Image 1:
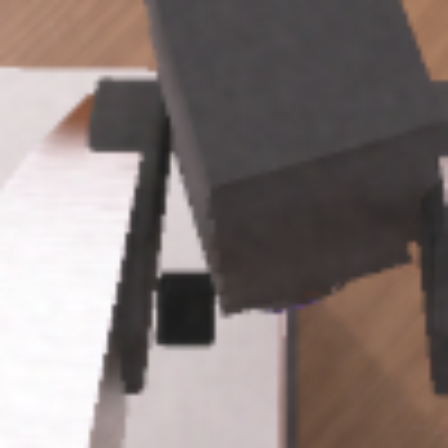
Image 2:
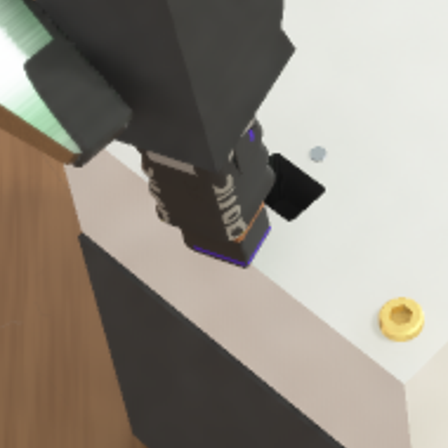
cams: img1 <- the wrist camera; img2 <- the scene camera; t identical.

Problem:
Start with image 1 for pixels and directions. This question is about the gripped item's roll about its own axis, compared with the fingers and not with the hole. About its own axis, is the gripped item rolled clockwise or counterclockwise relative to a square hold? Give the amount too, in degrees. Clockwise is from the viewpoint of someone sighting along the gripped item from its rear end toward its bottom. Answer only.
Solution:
counterclockwise, 17 degrees

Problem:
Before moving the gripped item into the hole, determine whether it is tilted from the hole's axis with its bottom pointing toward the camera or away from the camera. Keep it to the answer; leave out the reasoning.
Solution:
away

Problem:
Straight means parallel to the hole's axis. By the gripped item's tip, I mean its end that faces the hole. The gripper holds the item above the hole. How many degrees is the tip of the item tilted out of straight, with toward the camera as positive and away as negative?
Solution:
-3°

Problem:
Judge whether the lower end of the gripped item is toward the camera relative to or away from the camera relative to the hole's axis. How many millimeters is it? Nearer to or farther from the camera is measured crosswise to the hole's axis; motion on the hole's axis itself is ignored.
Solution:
away, 0.6 mm

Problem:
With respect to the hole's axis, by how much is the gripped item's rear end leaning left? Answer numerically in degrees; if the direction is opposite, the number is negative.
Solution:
-1

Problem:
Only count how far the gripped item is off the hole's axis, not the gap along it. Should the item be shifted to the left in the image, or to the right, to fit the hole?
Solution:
It should be shifted to the left.

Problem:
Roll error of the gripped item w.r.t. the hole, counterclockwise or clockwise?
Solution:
counterclockwise
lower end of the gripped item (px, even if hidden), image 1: [287, 274]
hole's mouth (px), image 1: [185, 308]
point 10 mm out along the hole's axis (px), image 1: [177, 281]
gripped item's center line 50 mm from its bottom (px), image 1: [291, 111]
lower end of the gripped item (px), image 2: [230, 242]
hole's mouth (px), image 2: [282, 186]
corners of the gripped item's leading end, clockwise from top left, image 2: [213, 216], [267, 234], [246, 269], [192, 251]
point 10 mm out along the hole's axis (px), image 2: [274, 134]
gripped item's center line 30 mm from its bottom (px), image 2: [179, 73]
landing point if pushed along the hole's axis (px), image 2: [233, 260]
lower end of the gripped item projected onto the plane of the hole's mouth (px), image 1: [287, 283]
